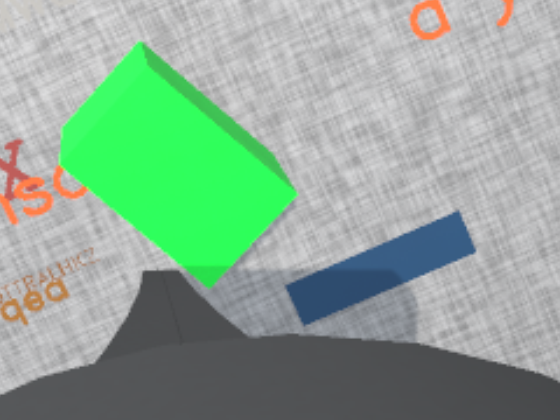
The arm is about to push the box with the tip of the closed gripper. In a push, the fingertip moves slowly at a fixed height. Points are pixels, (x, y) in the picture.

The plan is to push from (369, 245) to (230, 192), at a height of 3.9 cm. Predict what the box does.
It slides along with almost no turn.
